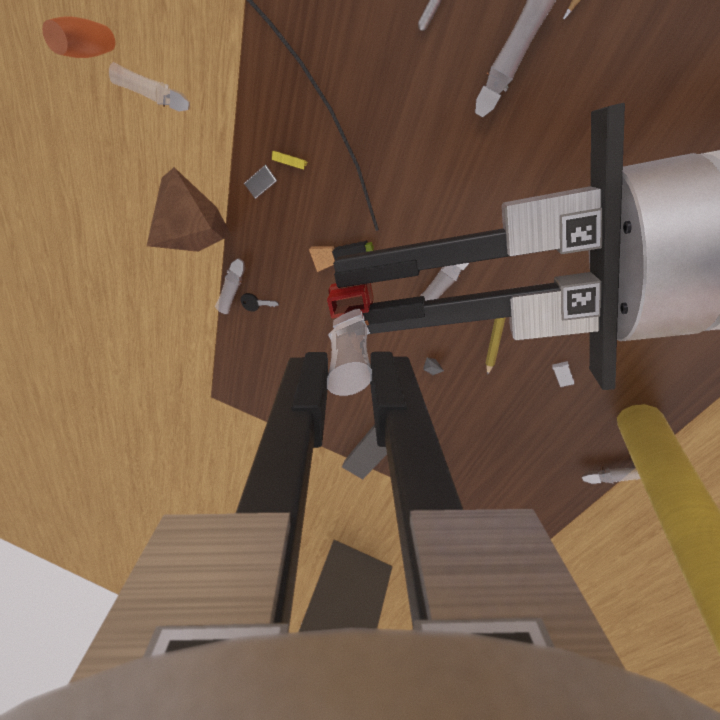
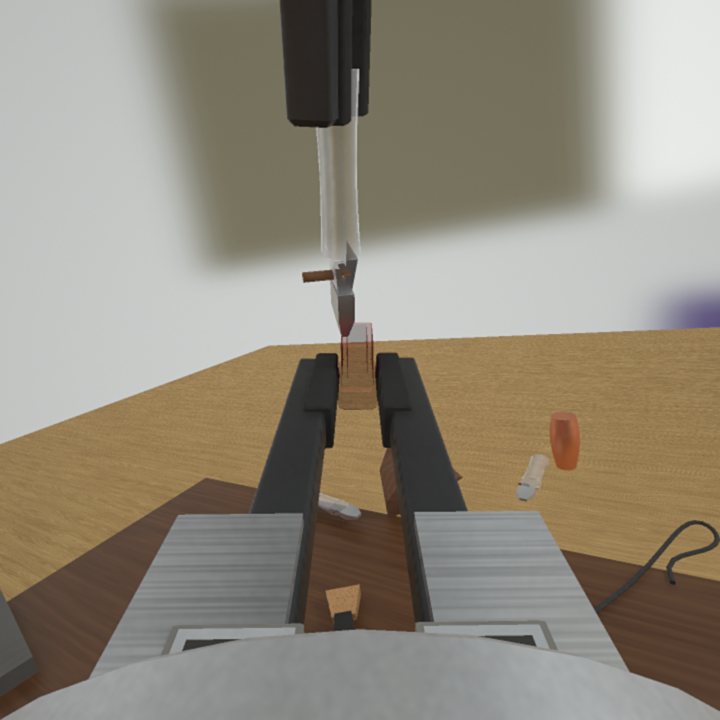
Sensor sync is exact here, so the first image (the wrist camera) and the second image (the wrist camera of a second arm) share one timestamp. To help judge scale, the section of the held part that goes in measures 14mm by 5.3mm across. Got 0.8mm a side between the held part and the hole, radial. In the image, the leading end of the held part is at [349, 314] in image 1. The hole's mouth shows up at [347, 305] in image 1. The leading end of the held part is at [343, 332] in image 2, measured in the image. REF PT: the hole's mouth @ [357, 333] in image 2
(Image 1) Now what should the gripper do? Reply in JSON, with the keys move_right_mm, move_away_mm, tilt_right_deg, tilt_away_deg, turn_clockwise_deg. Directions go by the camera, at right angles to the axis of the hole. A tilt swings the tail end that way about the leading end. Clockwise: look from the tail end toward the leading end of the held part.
{"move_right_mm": -1.8, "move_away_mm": -4.2, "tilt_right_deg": -5, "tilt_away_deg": 2, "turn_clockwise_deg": 12}
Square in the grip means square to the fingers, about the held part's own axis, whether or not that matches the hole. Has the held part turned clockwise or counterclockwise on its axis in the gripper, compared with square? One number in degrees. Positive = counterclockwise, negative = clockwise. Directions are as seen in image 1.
+24
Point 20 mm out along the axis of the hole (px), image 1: [343, 318]
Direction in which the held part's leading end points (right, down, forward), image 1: [-0.02, -0.40, 0.92]
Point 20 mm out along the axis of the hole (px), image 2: [356, 276]
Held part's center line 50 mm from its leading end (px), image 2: [338, 173]
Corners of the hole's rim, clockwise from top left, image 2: [347, 324], [366, 324], [367, 344], [346, 344]
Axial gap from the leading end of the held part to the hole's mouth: 0 mm
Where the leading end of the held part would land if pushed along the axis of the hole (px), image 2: [343, 333]
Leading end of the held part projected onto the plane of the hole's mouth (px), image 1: [349, 314]
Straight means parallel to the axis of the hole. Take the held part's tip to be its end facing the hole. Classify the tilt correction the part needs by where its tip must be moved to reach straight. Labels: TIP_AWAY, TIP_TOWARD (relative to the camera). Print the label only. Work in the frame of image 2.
TIP_TOWARD
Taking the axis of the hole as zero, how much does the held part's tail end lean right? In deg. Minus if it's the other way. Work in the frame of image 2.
0
